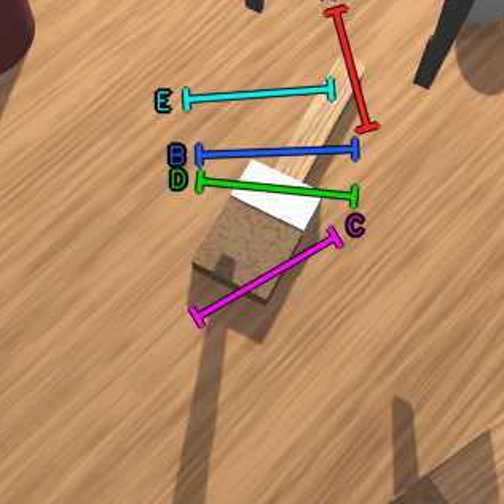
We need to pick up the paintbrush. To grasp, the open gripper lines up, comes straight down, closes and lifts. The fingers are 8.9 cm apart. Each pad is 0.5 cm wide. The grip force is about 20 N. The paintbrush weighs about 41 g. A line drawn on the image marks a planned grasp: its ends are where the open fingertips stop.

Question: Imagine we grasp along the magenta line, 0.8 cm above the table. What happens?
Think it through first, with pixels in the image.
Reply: Open fingertips: (197, 317) and (335, 237)
Way in: clear.
The fingers overlap it by 0.4 cm from their tips.
They meet a corner or a slope.
That's too steep for friction to hold.
Answer: It slips out as the fingers close.
